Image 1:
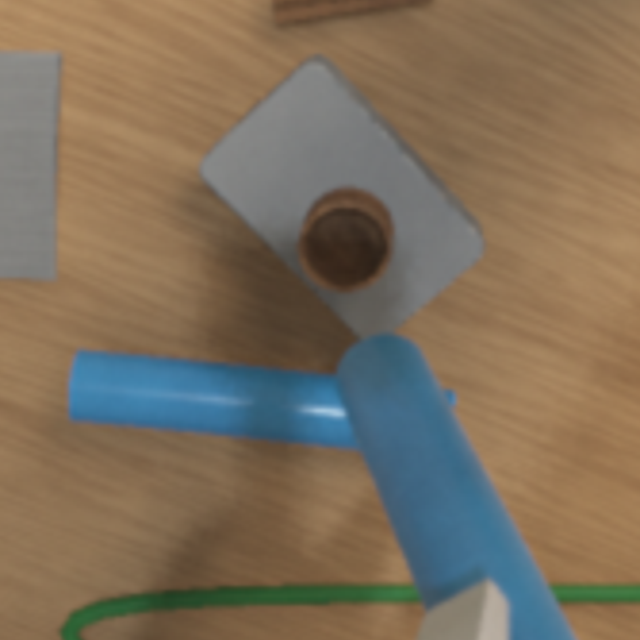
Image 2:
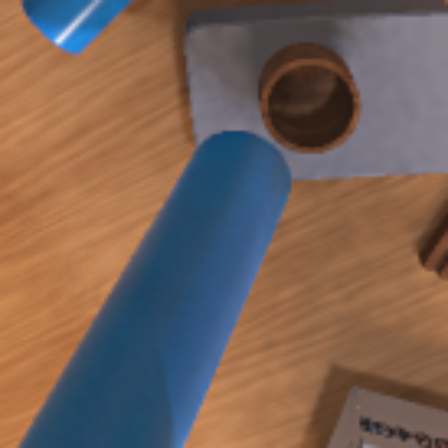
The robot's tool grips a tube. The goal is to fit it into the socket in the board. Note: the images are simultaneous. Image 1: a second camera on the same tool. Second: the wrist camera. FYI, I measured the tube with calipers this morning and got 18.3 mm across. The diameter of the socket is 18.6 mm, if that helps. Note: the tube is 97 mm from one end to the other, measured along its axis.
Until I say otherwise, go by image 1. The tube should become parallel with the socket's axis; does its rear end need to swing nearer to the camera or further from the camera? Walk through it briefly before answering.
Tip at (381, 376)
50 mm back along its center line: (447, 515)
If it were straight, that would be at (376, 487)
The difference has a component of 25.9 px further from the camera
At about 5.57 px/mm, that's 25.9 / 5.57 = 4.6 mm
Its rear end leans asin(4.6 / 50) = 5° that way, so its tip points nearer to the camera
=> nearer
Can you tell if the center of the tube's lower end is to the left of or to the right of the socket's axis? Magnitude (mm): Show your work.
Tip at (381, 376), socket at (345, 247)
Gap along the axis ≈ 47.1 mm
Pushed straight in, it lands at (385, 302)
Its miss has a component of 46.8 px to the right
Scale that way ≈ 4.43 px/mm
Offset = 46.8 / 4.43 = 10.6 mm
=> right, 10.6 mm
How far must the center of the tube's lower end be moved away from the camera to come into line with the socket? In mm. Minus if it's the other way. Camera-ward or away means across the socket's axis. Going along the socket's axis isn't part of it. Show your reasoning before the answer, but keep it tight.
Image 1: tip at (381, 376), socket at (345, 247)
Image 2: tip at (239, 178), socket at (311, 106)
Let g be the gap along the axis, d the offset away from image 1's camera, and s the offset to the right in image 1
s ≈ 10.6 mm
In image 1 it looks 23.5 mm out along the axis: 0.27 g + 0.96 d - 0.06 s = 23.5
In image 2 it looks 9.1 mm out along the axis: 0.29 g - 0.82 d + 0.48 s = 9.1
Solving: g = 47.3 mm, d = 11.8 mm
=> -11.8
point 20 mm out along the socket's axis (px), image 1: (340, 272)
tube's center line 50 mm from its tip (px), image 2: (161, 332)
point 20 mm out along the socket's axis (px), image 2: (318, 135)
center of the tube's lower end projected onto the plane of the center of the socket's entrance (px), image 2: (235, 102)
